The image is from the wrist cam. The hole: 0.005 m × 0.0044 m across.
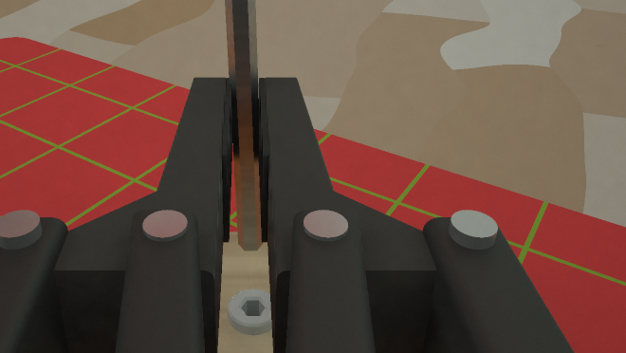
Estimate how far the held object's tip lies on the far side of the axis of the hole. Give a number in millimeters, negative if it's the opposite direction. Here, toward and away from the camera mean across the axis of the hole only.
-2.8
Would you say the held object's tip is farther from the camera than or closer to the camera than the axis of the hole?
Closer
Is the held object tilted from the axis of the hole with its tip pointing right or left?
Right
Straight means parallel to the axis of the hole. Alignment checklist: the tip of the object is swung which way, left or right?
right
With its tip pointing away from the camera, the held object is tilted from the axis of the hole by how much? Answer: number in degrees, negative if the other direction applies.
-0.1
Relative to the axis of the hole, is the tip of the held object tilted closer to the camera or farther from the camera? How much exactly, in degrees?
0.1 degrees closer
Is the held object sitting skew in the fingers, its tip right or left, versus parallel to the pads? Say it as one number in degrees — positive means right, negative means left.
+2.2
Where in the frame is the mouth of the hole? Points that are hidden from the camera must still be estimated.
[253, 306]
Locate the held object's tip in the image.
[250, 244]
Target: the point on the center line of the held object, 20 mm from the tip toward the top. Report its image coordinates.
[246, 154]
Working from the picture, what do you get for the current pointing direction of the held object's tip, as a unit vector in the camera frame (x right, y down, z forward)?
[0.04, 0.89, 0.45]
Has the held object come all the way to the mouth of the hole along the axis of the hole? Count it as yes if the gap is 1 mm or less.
No
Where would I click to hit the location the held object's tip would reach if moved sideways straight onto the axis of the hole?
[253, 235]
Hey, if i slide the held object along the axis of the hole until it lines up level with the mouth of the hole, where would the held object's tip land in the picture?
[250, 316]
